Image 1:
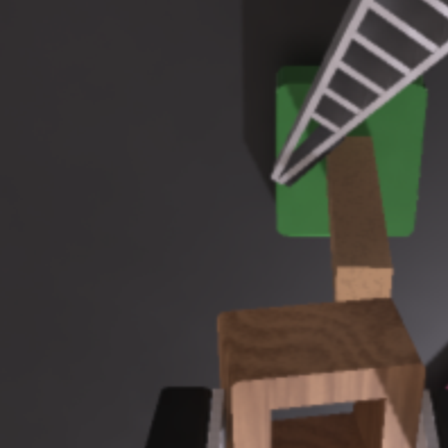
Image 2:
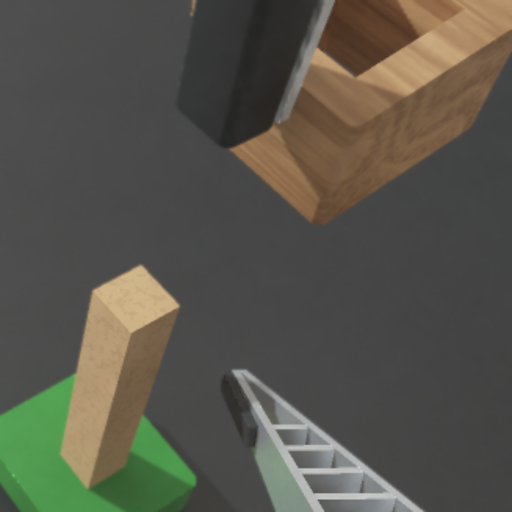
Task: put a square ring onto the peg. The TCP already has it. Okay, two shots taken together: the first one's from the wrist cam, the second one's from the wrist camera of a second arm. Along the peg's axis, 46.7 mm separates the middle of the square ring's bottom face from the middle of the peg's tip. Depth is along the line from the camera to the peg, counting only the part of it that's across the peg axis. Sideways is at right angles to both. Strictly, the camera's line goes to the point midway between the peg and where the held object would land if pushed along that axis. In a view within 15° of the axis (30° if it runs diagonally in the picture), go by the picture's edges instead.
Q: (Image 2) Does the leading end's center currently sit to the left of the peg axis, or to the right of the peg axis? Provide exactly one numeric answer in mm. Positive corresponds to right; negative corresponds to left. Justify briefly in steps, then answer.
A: Leading end at [322, 113], peg at [136, 298]
Gap along the axis ≈ 46.7 mm
Pushed straight on, it lands at [234, 315]
Its miss has a component of 98.3 px right
Scale that way ≈ 5.51 px/mm
Offset = 98.3 / 5.51 = 17.8 mm
Answer: 17.8
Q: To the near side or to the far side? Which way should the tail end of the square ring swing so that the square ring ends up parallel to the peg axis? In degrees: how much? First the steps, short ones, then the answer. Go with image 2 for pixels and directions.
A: If it were straight, the square ring would be seen about 53° from end-on
It's seen about 45° from end-on
Its tail end leans 53 - 45 = 8° to the near side, so its leading end points to the far side
Answer: Far side, 8°
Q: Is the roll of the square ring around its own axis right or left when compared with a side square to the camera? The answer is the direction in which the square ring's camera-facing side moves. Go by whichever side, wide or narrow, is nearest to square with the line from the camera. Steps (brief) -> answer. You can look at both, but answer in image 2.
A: Across its leading end, its midline runs from [253, 57] to [398, 176]
Square to the camera, that would run from [222, 92] to [428, 136]
So it's rolled about 34° left
Answer: Left
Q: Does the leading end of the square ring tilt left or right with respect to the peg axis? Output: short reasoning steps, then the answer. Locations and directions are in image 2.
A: Leading end at [322, 113]
10 mm back along its center line: [340, 57]
If it were straight, that would be at [349, 52]
The difference has a component of 7.3 px left
At about 8.04 px/mm, that's 7.3 / 8.04 = 0.9 mm
Its tail end leans asin(0.9 / 10) = 5° that way, so its leading end points right
Answer: Right
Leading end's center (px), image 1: [304, 376]
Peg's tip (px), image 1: [363, 291]
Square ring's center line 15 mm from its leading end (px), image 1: [322, 434]
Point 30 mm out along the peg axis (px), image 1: [372, 377]
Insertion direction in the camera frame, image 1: [0.01, -0.63, 0.77]
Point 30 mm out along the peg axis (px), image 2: [168, 180]
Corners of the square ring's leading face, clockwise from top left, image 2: [177, 103], [327, 12], [475, 125], [317, 230]
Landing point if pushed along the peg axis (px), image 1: [302, 237]
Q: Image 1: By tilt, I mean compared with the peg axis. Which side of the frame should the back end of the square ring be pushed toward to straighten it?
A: Left
